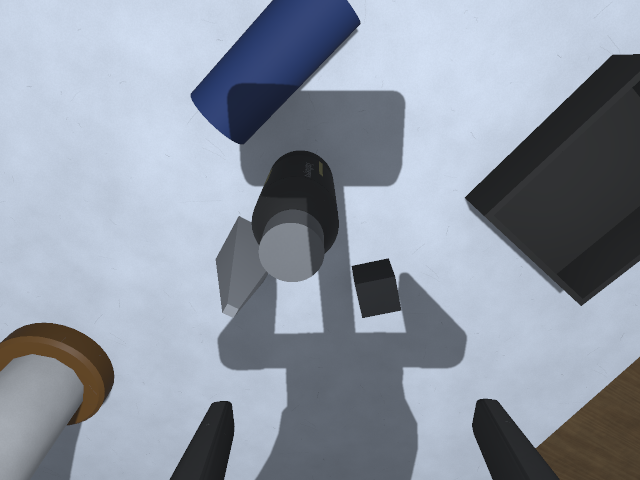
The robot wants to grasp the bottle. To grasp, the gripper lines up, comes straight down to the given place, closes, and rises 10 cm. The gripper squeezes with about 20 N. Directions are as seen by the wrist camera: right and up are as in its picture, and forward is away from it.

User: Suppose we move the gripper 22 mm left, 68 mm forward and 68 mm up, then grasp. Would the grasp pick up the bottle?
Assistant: No.
